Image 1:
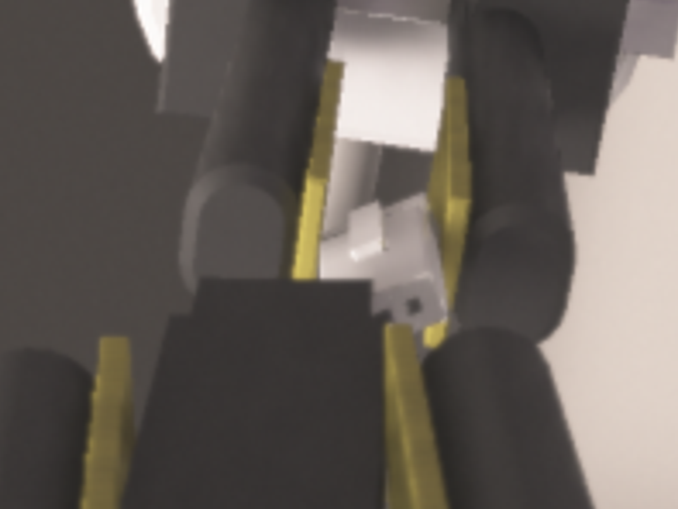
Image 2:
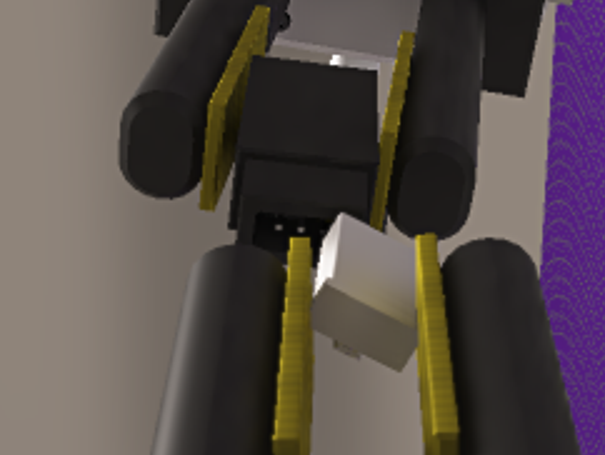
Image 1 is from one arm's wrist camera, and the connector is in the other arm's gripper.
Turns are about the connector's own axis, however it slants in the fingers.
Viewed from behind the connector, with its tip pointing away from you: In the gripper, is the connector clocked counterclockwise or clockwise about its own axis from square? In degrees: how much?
Clockwise, 30.4°
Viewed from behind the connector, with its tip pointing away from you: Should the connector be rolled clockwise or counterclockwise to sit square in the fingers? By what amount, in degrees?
Counterclockwise, 30.4°
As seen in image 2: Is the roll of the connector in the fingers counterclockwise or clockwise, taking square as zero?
Clockwise
